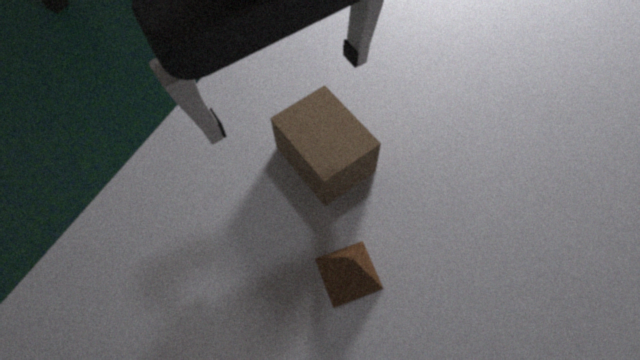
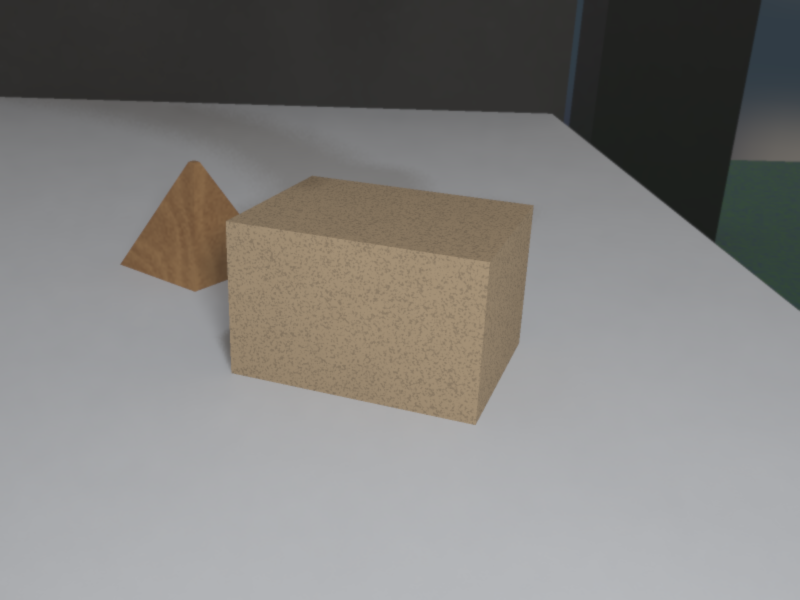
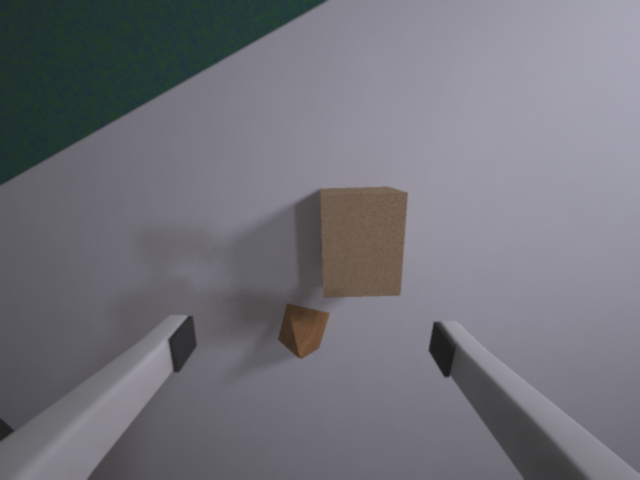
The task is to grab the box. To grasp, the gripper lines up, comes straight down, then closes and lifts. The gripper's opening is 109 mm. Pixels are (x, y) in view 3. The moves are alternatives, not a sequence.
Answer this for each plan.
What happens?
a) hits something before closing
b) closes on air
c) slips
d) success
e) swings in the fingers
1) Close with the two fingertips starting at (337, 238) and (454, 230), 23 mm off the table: a
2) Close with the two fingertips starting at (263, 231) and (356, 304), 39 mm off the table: c
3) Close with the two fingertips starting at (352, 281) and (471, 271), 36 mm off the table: a
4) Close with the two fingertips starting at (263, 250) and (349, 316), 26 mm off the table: b
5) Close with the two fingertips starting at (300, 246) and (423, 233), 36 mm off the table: d
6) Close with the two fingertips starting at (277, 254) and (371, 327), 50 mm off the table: c
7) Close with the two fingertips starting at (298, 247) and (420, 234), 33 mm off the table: d
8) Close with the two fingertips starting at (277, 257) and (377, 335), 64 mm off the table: b
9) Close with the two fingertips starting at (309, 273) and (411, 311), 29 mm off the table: c
